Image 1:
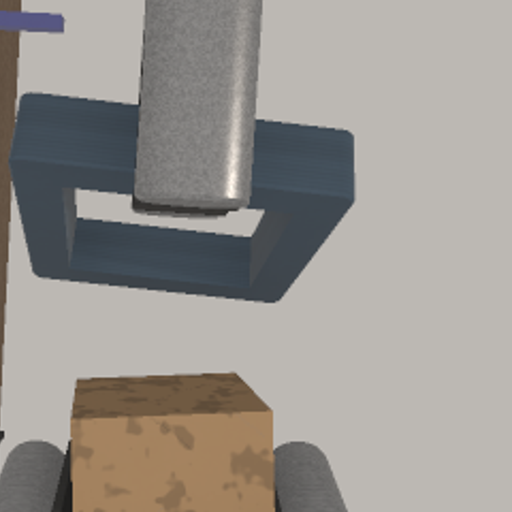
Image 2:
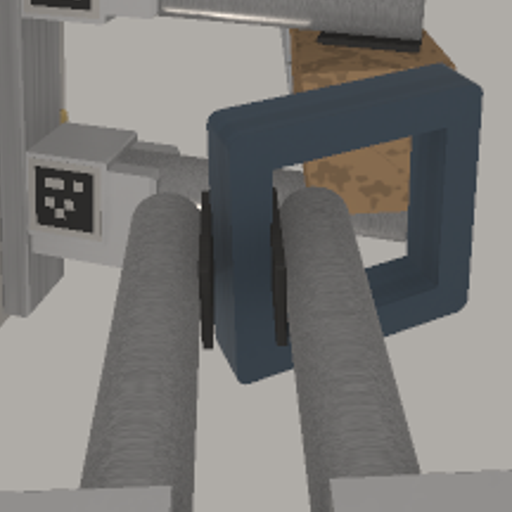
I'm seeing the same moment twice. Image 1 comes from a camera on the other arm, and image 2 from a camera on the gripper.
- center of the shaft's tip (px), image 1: (163, 393)
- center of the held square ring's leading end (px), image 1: (168, 244)
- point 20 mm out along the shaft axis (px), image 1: (160, 243)
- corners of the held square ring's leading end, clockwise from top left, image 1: (5, 156), (360, 197), (278, 304), (33, 277)
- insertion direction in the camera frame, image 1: [0.02, 1.00, 0.01]
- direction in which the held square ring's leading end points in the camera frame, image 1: [-0.09, 0.92, -0.39]
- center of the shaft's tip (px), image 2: (381, 142)
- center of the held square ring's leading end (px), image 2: (332, 202)
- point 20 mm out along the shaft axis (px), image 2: (404, 198)
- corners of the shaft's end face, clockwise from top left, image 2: (302, 74), (455, 65), (458, 208), (309, 216)
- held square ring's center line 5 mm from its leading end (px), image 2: (350, 222)
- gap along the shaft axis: 20 mm
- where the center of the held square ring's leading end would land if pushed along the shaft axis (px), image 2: (320, 146)
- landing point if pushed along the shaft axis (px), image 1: (171, 410)

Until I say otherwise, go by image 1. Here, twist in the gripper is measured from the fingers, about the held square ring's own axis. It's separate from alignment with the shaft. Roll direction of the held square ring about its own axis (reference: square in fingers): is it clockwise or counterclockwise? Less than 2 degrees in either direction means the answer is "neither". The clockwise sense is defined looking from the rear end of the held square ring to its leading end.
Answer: neither

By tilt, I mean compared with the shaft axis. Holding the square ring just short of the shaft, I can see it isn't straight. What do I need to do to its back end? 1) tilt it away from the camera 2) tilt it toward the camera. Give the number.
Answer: 2

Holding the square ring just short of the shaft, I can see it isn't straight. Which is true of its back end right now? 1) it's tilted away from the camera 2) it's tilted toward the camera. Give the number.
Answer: 1

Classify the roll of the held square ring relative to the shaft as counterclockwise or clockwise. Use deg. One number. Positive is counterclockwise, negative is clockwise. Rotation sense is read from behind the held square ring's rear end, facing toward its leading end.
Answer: -1

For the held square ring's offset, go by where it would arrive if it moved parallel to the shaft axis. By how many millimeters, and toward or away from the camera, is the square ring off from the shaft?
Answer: 10 mm toward the camera.

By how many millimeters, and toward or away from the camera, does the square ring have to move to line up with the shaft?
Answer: 10 mm away from the camera.

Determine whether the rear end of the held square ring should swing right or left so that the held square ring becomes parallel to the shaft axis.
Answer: left

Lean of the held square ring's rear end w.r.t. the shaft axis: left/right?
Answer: right
